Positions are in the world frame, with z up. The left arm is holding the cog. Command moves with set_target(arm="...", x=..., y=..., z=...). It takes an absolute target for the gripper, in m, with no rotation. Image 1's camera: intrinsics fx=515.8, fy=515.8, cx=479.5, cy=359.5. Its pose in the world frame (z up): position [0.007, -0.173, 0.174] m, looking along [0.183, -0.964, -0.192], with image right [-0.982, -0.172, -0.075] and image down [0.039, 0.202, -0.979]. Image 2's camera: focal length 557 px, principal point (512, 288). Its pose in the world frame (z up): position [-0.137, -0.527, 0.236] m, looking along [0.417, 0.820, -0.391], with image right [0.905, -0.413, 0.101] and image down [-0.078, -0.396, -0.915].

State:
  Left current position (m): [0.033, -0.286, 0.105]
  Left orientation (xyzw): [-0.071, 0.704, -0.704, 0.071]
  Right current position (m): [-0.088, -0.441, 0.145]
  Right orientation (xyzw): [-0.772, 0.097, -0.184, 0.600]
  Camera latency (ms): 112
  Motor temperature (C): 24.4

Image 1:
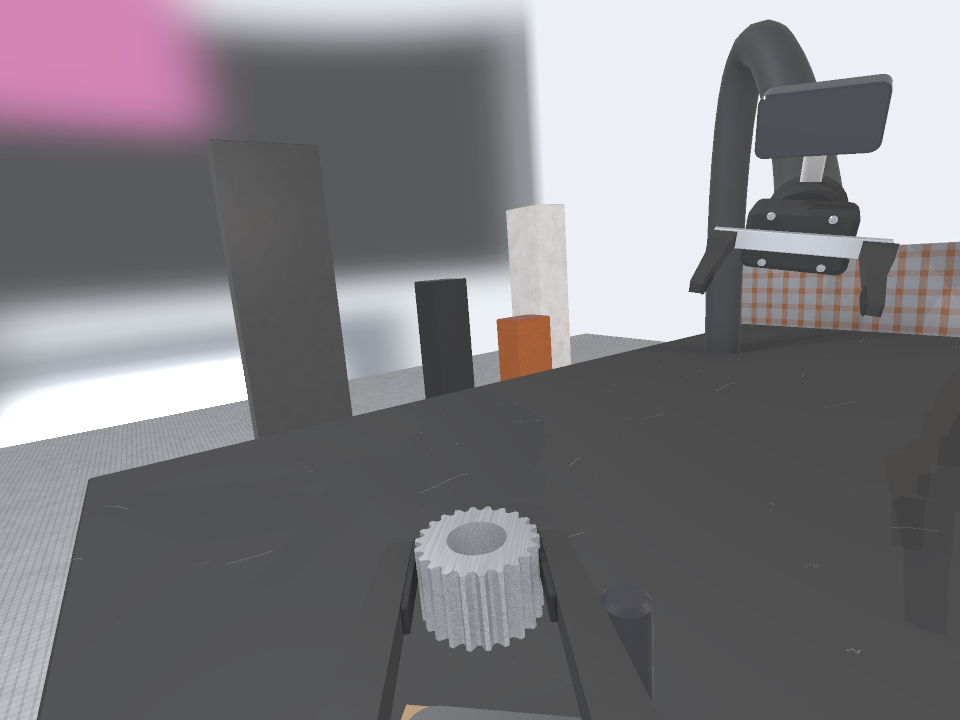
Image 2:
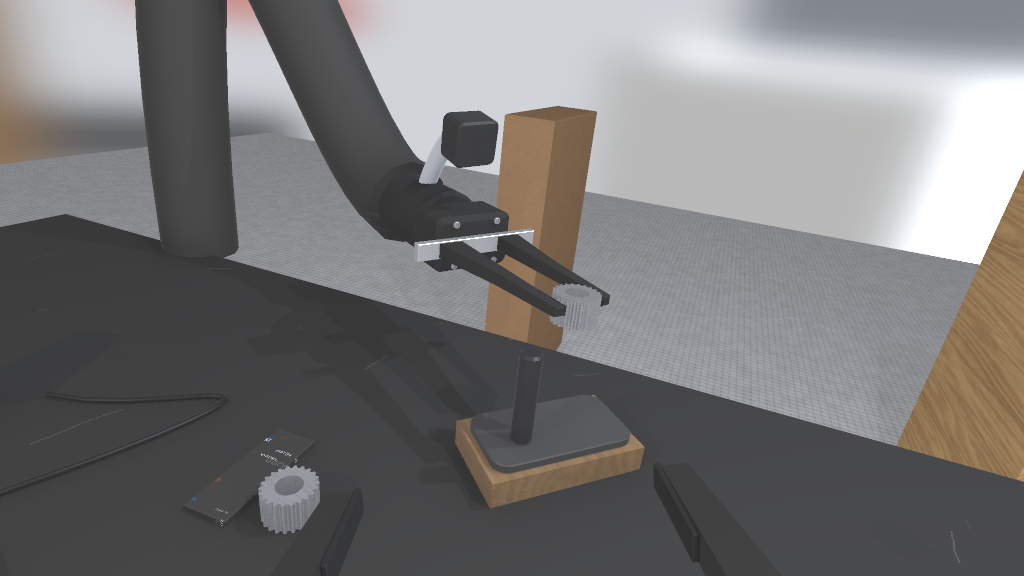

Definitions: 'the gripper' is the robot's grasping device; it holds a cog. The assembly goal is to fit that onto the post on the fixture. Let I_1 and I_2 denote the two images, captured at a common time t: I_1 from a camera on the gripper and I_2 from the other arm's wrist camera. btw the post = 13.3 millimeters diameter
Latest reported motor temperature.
24.4 C
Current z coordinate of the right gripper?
0.145 m
